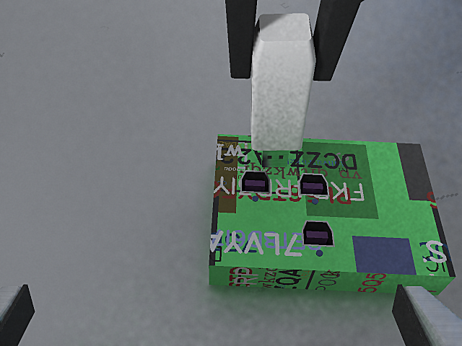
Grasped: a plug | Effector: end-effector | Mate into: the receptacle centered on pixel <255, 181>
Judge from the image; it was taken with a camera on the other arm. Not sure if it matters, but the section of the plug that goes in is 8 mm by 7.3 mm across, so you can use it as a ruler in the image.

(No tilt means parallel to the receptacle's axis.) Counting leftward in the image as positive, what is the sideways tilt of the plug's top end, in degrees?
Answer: 3.0°

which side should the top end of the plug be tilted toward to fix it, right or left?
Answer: right

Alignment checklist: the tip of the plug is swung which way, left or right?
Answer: right

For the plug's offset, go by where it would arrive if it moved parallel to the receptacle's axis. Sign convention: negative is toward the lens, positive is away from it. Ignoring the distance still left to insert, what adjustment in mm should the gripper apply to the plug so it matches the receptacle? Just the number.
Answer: -8

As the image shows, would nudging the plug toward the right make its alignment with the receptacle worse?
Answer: Yes

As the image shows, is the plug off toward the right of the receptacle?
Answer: Yes

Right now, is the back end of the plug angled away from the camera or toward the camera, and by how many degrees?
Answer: Toward the camera, 4.1 degrees

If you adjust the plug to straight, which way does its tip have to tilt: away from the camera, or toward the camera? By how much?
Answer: Toward the camera, 4.1 degrees
